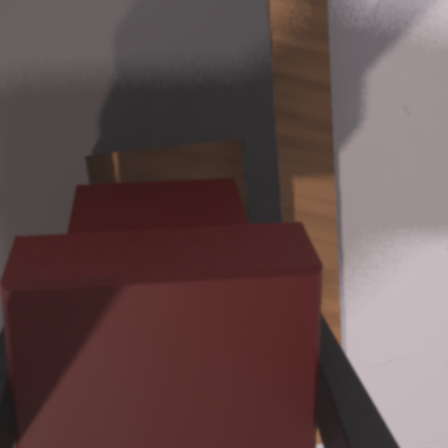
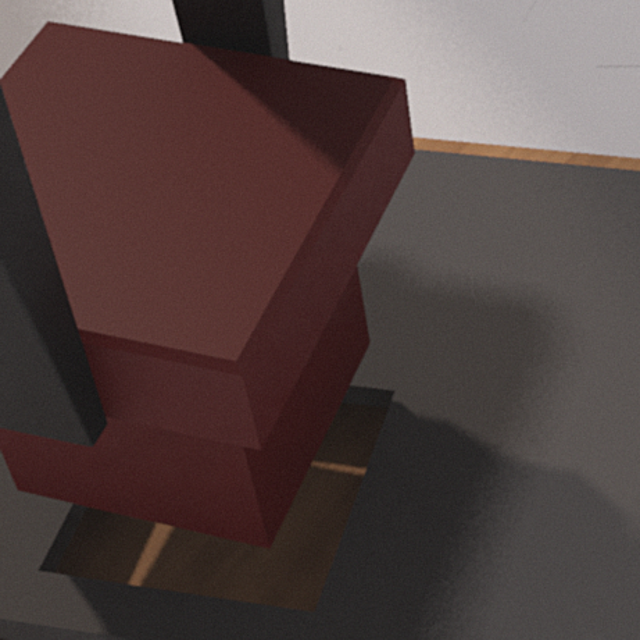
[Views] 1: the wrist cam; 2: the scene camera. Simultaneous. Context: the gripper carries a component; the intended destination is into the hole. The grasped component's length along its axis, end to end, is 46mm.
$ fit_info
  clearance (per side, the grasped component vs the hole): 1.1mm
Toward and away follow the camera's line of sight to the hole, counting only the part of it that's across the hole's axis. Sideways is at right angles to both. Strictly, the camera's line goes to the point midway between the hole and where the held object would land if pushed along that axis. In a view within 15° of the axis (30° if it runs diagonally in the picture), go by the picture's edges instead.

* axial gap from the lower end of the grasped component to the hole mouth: 7 mm
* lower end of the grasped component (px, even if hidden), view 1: (157, 248)
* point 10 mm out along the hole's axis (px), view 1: (173, 241)
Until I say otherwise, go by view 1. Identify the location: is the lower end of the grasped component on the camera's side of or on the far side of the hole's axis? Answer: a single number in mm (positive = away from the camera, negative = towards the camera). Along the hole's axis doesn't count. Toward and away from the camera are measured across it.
4
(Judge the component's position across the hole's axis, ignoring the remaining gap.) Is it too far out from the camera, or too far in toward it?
Too far out from the camera, 4 mm.
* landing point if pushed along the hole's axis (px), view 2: (210, 450)
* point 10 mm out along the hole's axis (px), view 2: (211, 429)
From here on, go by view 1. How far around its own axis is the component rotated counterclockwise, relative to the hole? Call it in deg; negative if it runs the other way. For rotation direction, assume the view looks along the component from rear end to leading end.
-5
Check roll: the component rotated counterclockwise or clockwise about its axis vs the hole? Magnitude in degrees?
clockwise, 5°
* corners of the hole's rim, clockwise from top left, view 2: (147, 360), (395, 390), (314, 612), (38, 570)
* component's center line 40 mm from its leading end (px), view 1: (165, 382)
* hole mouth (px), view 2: (224, 476)
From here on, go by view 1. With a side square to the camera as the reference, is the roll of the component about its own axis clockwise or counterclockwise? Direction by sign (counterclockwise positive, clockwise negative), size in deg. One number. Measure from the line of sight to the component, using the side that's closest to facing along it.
-2
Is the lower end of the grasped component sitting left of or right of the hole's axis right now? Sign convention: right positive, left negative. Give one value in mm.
-4
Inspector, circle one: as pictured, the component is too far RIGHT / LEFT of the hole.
Left
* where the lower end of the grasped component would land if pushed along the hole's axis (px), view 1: (157, 232)
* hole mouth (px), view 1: (172, 217)
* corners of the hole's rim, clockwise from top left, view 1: (84, 155), (243, 138), (254, 276), (105, 292)
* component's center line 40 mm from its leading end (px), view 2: (142, 210)
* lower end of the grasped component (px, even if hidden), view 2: (202, 419)
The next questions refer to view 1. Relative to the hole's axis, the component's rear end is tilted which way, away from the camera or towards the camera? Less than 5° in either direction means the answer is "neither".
neither
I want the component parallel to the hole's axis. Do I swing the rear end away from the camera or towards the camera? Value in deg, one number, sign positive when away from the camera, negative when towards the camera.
1
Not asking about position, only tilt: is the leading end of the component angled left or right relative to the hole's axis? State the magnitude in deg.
left, 1°
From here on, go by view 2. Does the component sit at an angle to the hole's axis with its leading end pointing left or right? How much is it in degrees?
0°
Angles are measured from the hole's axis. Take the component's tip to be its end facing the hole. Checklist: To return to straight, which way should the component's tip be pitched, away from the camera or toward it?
The tip should be pitched 2° toward the camera.
